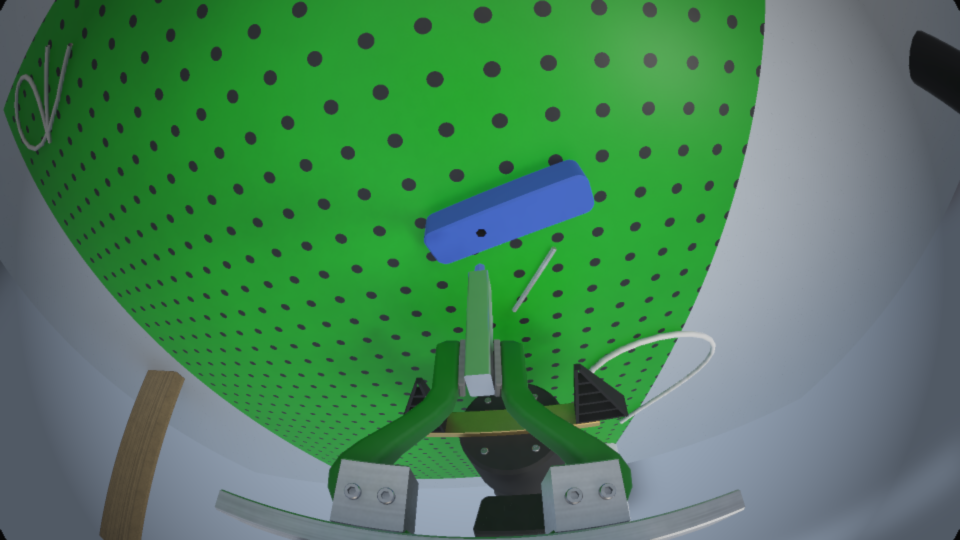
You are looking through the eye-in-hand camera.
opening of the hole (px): [481, 233]
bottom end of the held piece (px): [480, 266]
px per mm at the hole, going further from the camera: 1.7
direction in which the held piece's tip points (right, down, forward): [0.00, -0.61, 0.79]
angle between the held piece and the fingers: 0°
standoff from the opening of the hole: 23 mm
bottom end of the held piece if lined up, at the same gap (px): [484, 266]
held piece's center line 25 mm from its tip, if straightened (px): [483, 313]
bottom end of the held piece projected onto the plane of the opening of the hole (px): [477, 233]
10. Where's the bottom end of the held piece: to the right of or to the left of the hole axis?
left
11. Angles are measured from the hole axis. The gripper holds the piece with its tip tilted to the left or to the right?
The tip is tilted to the right.
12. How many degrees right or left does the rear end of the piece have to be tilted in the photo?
2° right.
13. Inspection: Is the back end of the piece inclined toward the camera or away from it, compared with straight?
The back end is inclined 6° toward the camera.
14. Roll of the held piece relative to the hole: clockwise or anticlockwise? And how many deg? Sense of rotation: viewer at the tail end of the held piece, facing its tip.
Hard to tell from this view: somewhere between 20° clockwise and 10° anticlockwise. I'd look again from closer, or from another side.
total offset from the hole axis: 2 mm
